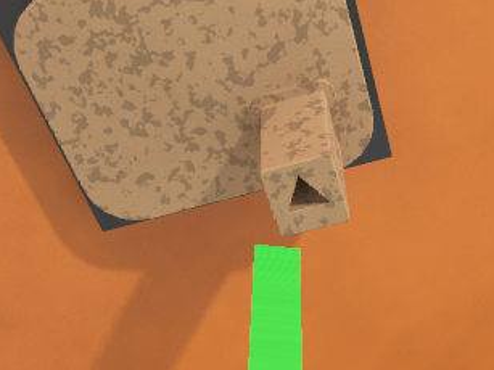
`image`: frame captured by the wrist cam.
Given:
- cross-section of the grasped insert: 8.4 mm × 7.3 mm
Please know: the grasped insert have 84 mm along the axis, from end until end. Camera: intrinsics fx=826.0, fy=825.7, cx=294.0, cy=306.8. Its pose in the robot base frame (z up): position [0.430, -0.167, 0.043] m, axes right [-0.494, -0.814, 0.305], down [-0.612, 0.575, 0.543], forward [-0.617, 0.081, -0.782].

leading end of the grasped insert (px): x=275, y=255
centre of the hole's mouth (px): x=305, y=197
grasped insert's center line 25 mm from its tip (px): x=274, y=347
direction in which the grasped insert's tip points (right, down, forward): [-0.01, -0.65, 0.76]
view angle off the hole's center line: 32°
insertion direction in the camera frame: [-0.02, -0.64, 0.77]
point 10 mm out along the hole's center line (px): x=307, y=225
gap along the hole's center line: 14.9 mm
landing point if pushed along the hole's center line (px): x=275, y=212
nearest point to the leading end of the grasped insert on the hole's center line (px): x=308, y=240
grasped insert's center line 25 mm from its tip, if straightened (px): x=276, y=345
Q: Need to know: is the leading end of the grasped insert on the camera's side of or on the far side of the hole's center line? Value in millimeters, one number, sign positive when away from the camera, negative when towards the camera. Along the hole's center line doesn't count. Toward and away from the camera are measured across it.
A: 3.2
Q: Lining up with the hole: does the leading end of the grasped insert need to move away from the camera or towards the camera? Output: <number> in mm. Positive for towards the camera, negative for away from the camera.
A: 3.2
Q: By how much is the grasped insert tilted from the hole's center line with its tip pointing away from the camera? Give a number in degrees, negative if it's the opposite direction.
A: -1
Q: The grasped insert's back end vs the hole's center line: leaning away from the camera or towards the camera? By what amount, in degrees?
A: away, 1°
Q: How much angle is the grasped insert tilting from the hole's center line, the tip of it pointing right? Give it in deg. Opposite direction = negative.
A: 1
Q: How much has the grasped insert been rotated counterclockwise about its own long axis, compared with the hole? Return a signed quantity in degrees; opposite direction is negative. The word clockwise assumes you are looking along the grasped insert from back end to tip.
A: 37
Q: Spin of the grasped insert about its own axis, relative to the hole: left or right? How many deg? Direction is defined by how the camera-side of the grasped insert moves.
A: left, 37°
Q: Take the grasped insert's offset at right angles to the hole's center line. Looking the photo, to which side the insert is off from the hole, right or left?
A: Left
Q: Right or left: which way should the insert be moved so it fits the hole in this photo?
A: right
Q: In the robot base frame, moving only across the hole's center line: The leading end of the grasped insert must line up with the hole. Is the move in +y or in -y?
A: -y
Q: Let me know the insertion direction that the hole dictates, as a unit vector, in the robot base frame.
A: [-0.07, -0.28, -0.96]
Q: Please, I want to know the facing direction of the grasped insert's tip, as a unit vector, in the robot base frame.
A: [-0.07, -0.31, -0.95]
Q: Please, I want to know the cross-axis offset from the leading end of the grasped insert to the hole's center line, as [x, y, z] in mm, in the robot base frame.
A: [0.0, -6.6, 2.0]
